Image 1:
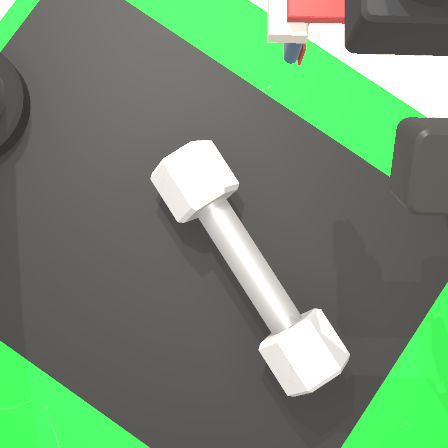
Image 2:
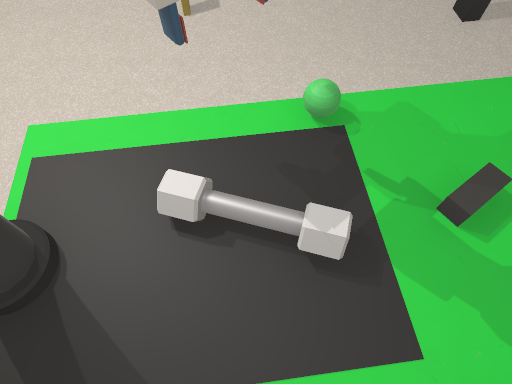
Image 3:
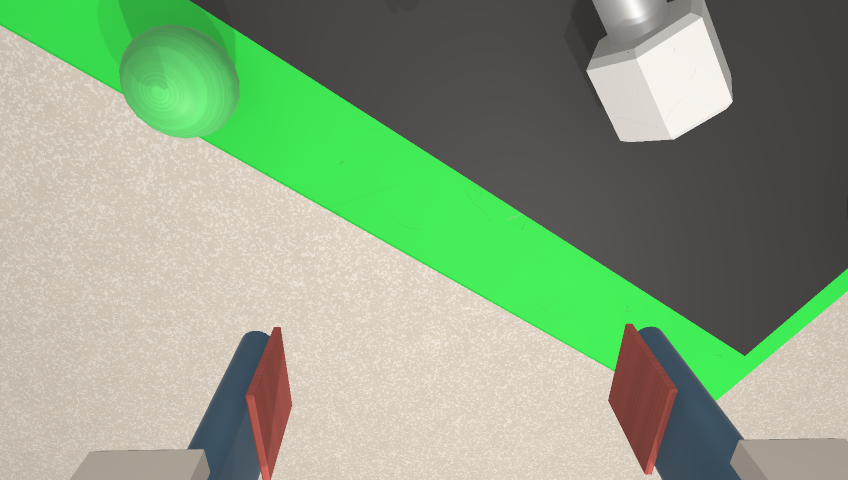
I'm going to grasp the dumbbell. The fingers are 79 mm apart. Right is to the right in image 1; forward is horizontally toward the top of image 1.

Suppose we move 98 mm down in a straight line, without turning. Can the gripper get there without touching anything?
Yes.
